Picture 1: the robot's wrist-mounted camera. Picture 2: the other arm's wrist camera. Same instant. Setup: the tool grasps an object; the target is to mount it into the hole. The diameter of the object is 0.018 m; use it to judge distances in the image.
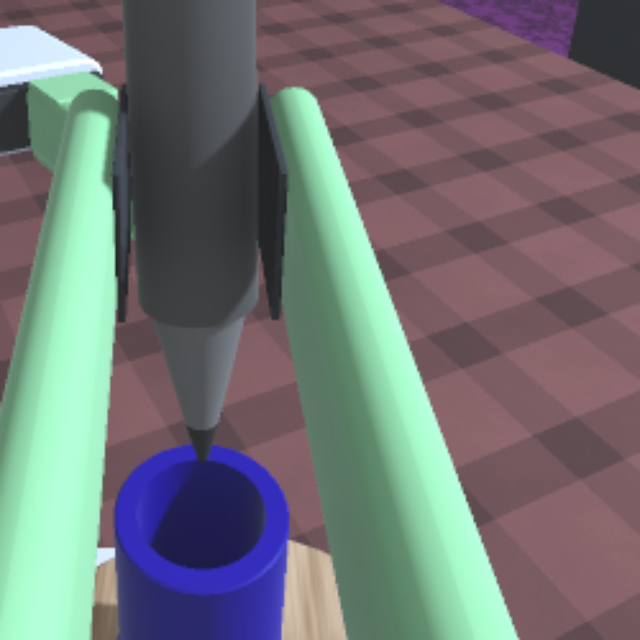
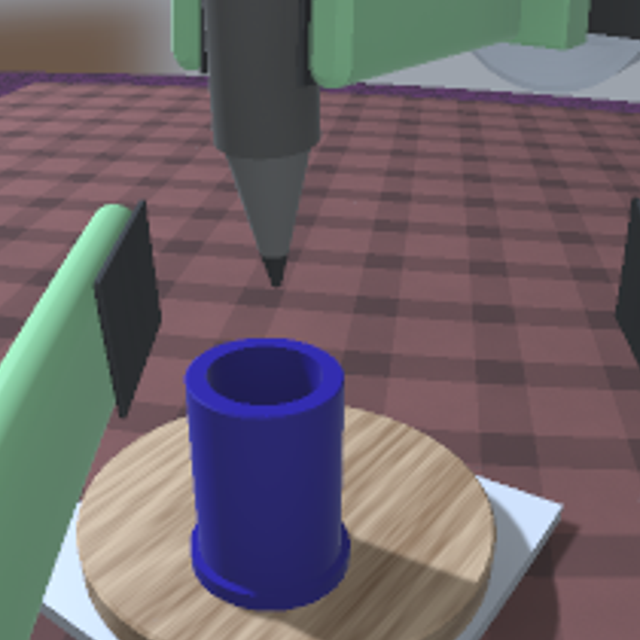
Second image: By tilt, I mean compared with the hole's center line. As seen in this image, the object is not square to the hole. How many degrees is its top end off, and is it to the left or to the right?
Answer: 3.3 degrees, to the left
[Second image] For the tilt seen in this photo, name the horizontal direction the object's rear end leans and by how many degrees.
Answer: Left, 3.3°
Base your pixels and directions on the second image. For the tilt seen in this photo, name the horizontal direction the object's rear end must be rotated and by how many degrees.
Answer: Right, 3.3°
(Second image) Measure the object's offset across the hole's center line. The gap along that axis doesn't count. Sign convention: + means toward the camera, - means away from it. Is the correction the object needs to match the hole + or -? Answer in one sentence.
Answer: The correction is +.
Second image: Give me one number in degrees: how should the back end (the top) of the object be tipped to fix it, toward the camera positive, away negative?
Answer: -7.8°
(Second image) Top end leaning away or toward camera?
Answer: toward
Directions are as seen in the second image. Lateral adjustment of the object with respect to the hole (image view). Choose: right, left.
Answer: Left
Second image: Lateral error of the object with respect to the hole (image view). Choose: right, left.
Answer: Right
